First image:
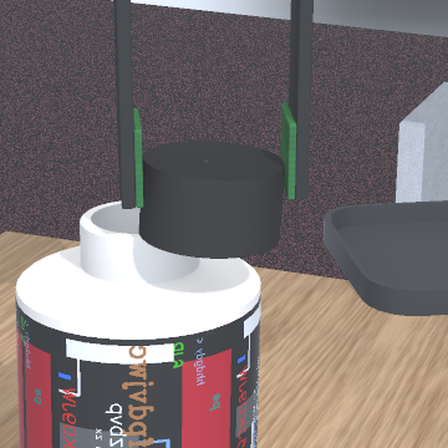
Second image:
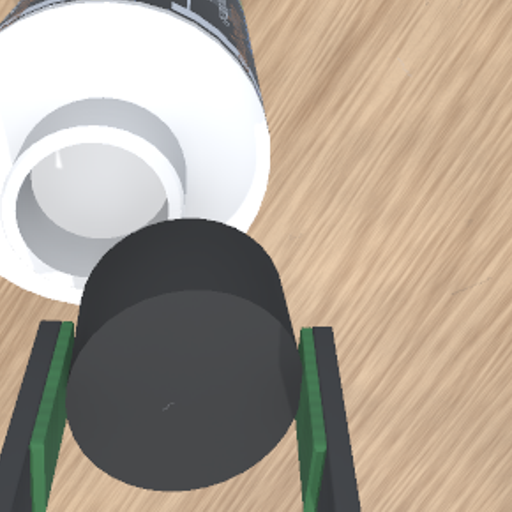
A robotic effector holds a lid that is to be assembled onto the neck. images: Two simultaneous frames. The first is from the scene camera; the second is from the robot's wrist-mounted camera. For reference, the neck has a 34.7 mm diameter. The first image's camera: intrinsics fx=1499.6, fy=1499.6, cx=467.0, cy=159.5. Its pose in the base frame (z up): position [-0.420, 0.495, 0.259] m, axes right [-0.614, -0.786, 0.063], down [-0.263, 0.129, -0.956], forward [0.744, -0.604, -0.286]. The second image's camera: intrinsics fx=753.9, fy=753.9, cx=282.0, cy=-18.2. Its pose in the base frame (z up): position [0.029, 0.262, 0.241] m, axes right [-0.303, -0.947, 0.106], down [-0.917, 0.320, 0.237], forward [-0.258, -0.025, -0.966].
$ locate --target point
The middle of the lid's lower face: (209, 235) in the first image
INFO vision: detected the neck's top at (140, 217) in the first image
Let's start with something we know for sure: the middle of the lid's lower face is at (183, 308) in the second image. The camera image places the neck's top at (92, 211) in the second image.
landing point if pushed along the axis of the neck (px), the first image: (209, 238)
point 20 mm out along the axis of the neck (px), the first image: (140, 152)
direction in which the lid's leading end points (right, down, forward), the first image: [-0.11, 0.96, 0.26]
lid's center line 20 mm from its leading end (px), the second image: (186, 383)
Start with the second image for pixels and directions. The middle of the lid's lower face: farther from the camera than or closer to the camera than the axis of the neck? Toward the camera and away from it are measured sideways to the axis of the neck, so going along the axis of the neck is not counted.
farther
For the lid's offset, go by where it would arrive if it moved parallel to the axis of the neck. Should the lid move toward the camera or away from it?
toward
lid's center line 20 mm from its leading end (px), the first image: (214, 168)
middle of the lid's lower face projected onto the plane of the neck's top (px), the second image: (183, 304)
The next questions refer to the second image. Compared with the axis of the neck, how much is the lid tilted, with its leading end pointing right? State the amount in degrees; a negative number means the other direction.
-3
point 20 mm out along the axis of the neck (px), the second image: (76, 276)
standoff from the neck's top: 1.1 mm
